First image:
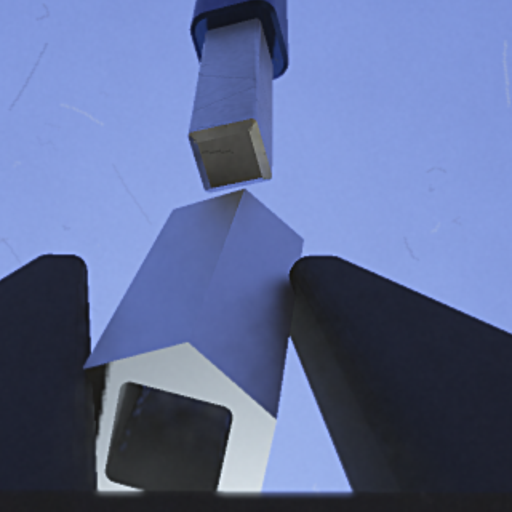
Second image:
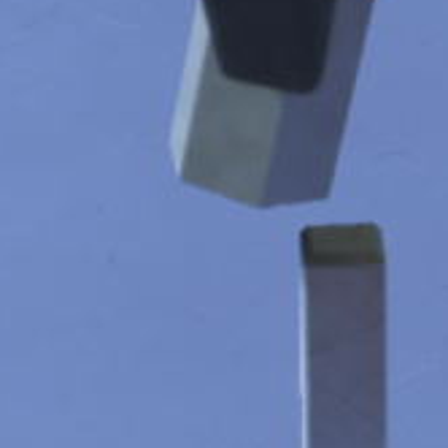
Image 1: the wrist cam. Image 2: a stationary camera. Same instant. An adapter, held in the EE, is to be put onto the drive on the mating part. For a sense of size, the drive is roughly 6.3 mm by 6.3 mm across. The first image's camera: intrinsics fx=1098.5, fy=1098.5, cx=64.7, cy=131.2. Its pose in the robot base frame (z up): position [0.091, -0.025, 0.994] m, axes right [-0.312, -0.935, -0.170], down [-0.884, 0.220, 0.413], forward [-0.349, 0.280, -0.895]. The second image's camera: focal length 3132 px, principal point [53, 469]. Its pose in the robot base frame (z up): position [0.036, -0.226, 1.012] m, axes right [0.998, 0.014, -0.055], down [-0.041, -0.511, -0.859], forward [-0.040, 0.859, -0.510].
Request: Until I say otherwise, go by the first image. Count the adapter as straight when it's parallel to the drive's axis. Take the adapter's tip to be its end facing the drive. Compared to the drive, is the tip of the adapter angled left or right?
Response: Right.
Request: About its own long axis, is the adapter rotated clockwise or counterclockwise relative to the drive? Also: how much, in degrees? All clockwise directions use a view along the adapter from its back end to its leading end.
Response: clockwise, 25°
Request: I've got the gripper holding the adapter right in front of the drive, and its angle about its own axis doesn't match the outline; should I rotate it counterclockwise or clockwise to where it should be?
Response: Rotate it 25° counterclockwise.
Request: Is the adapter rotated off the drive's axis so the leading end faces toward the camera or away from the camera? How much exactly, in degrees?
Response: away, 12°
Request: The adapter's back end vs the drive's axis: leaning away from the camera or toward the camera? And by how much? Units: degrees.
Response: toward, 12°
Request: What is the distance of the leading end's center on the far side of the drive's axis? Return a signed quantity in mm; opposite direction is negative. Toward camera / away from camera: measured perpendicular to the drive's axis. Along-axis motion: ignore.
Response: 7
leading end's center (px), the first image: [230, 258]
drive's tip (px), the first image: [229, 160]
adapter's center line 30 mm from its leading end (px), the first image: [178, 412]
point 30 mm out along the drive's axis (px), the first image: [213, 360]
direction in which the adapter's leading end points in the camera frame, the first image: [0.25, -0.21, 0.94]
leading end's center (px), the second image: [247, 173]
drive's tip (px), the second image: [342, 237]
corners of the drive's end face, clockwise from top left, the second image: [305, 224], [374, 221], [379, 252], [309, 255]
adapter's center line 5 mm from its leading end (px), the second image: [260, 112]
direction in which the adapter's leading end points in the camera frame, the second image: [-0.17, 0.86, 0.49]
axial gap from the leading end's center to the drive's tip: 5 mm
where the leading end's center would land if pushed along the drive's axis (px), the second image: [249, 232]
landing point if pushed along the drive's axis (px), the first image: [232, 230]
